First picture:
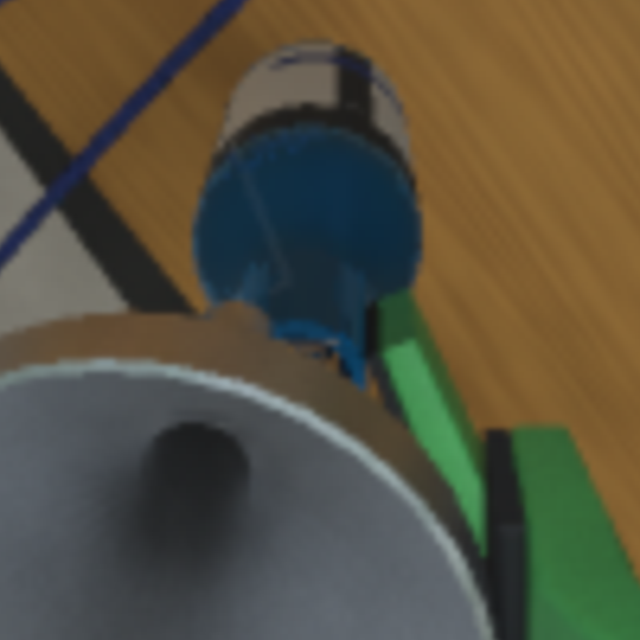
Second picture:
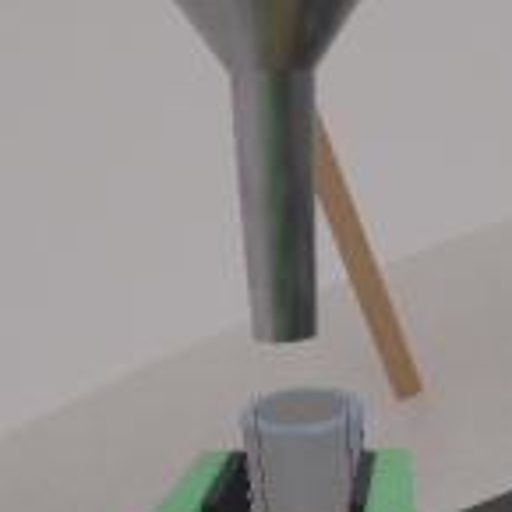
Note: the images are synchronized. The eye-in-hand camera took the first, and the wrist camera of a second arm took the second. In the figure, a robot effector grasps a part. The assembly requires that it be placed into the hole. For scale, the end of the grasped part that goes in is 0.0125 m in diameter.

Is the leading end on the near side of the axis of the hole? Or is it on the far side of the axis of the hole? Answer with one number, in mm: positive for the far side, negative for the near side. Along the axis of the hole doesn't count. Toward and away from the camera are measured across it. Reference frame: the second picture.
11.6

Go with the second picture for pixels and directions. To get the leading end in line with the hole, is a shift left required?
no

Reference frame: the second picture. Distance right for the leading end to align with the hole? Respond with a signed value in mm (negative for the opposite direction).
1.5

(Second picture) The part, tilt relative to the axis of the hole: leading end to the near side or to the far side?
near side
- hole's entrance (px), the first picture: (298, 385)
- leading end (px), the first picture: (234, 340)
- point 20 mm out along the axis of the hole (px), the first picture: (294, 456)
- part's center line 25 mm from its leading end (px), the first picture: (211, 418)
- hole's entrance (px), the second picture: (301, 407)
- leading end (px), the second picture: (285, 335)
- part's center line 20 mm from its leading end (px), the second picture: (278, 204)
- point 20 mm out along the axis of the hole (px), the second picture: (292, 270)
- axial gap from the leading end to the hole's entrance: 7.4 mm
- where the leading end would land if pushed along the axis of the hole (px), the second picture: (289, 381)
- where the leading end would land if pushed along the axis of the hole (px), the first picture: (238, 318)
